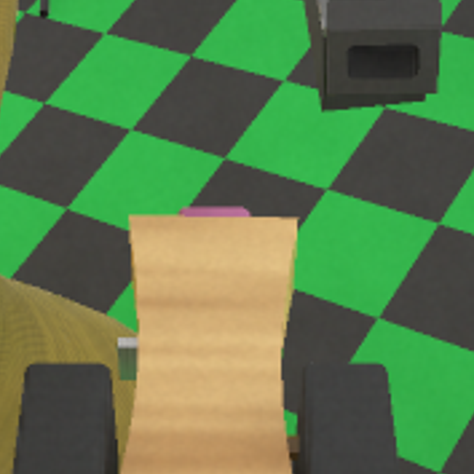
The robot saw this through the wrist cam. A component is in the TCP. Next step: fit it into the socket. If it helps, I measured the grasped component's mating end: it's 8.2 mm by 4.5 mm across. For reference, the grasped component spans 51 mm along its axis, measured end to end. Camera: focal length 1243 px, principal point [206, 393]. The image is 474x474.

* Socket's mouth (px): [382, 62]
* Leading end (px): [214, 221]
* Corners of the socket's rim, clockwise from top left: [346, 45], [419, 44], [417, 78], [346, 79]
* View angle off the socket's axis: 34°
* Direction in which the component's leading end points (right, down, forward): [0.02, -0.74, 0.67]
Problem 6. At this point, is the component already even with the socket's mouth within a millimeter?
No
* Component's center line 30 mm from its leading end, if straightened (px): [186, 424]
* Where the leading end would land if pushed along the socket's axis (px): [228, 114]
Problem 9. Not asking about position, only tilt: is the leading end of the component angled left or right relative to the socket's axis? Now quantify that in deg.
Left, 4°
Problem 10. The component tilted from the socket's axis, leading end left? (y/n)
Yes
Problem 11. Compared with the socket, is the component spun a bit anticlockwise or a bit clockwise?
clockwise
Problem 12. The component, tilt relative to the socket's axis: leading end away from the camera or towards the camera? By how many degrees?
Away, 2°
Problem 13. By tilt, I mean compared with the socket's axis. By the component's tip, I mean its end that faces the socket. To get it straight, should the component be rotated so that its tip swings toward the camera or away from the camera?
Toward the camera
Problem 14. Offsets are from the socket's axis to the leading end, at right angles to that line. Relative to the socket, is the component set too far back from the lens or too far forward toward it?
Too far back from the lens, 8.9 mm.
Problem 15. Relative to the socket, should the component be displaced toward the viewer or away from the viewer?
Toward the viewer
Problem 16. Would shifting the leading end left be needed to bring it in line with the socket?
No
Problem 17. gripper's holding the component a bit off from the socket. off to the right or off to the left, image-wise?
to the left
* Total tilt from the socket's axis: 4°
